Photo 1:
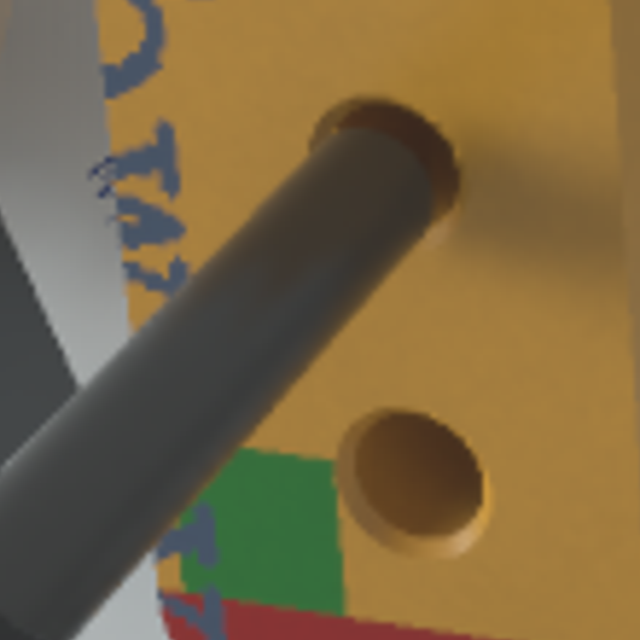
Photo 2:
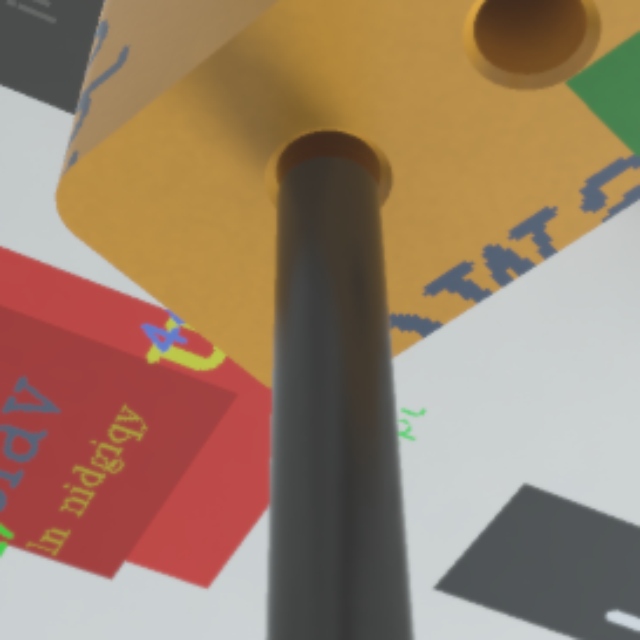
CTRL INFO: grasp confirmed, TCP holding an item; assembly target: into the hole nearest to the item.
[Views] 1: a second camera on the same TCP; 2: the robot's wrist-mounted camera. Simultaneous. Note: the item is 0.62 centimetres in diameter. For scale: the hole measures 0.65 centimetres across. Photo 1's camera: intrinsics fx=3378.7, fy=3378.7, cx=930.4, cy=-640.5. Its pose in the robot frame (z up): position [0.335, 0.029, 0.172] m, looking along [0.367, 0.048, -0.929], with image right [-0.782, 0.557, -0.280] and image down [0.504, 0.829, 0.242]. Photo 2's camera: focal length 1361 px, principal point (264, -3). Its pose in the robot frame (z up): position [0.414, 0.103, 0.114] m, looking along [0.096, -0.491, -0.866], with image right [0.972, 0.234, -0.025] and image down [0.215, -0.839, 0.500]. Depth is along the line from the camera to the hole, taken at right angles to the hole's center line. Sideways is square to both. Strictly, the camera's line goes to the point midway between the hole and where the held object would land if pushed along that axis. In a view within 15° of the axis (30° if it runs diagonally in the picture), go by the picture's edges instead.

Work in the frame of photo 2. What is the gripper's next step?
It's lined up and straight, so guide it straight in.
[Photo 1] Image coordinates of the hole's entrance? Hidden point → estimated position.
(386, 175)
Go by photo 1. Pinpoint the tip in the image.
(370, 192)
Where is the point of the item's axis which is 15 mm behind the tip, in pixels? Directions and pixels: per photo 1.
(208, 367)
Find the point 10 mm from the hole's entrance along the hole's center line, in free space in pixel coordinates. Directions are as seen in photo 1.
(285, 285)
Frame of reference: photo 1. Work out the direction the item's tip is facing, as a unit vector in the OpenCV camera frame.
[0.28, -0.24, 0.93]
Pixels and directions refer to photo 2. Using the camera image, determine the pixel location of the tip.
(328, 198)
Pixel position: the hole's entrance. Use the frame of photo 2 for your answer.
(328, 179)
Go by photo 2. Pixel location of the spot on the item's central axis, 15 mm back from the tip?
(333, 383)
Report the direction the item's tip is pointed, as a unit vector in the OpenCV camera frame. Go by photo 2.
[0.02, -0.50, 0.87]
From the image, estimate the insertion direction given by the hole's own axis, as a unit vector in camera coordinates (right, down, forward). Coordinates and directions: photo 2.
[0.02, -0.50, 0.87]
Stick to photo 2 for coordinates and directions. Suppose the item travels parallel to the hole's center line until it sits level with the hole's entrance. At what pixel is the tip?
(327, 180)
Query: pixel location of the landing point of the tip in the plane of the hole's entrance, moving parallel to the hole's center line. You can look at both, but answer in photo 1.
(386, 174)
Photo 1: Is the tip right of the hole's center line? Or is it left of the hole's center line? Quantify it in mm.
0.0 mm
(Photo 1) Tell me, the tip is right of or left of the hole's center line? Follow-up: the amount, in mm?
0.0 mm
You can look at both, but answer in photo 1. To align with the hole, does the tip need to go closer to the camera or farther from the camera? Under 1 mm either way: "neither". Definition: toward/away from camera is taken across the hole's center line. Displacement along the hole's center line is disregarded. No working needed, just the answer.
neither
